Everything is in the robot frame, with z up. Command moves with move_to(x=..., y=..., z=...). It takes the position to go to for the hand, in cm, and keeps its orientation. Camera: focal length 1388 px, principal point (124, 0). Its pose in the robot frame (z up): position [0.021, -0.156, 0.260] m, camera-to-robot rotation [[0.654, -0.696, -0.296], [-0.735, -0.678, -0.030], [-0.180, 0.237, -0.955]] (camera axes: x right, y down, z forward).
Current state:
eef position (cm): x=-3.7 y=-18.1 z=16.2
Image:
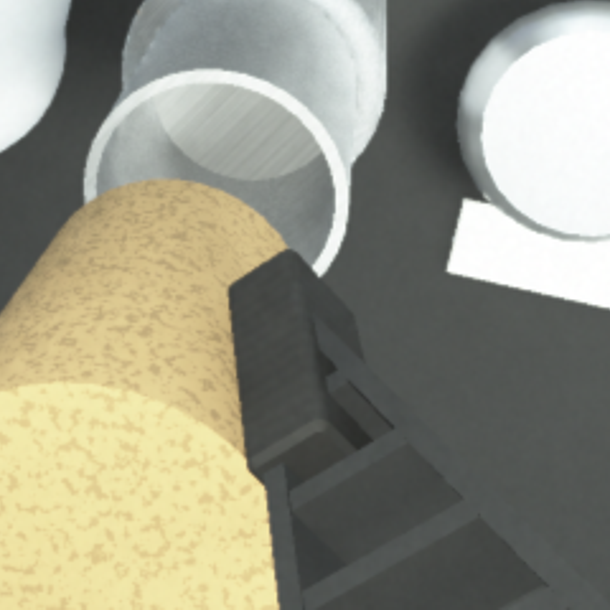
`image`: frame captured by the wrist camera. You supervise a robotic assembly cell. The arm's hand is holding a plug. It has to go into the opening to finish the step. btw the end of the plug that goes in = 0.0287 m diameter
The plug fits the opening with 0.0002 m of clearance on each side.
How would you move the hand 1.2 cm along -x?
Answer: move_to(x=-4.9, y=-18.1, z=16.2)
